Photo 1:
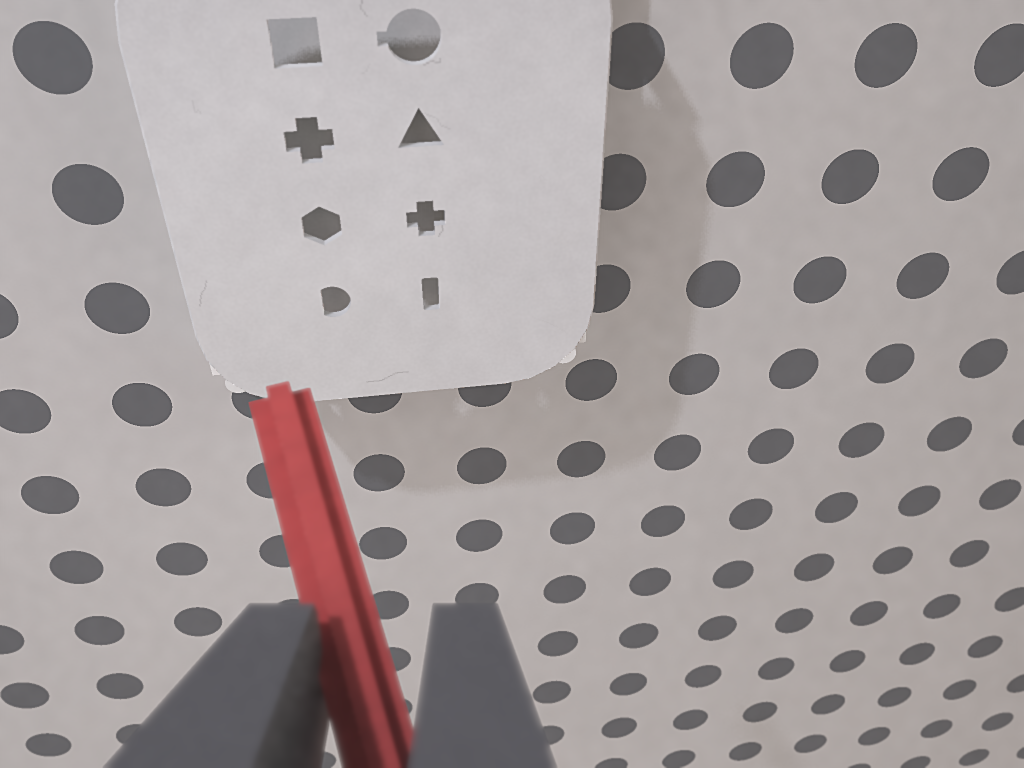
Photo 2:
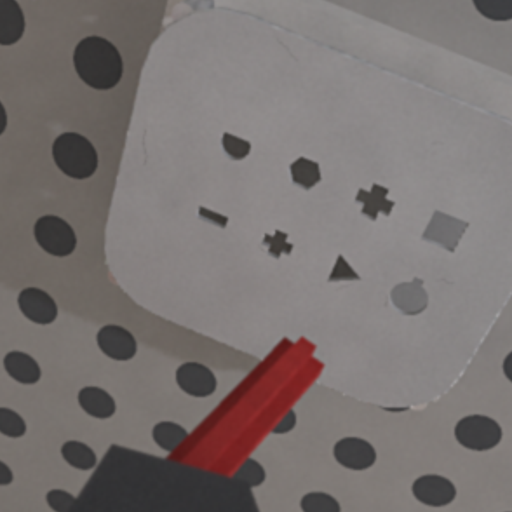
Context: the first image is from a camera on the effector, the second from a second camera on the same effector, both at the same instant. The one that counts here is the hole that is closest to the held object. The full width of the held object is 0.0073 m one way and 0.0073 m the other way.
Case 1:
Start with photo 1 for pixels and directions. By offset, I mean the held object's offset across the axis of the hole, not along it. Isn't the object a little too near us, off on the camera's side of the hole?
No
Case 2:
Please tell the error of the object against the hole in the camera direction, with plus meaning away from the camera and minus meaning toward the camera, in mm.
+4.4 mm
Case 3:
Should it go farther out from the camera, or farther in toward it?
Farther in toward the camera, 4.4 mm.
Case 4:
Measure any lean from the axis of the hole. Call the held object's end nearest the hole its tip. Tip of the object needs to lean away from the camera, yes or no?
Yes
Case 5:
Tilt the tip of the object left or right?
Right
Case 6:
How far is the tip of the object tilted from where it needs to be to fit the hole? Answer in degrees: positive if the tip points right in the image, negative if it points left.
-16°
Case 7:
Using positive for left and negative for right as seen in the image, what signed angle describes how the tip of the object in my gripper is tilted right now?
16°
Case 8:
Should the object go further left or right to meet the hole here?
right
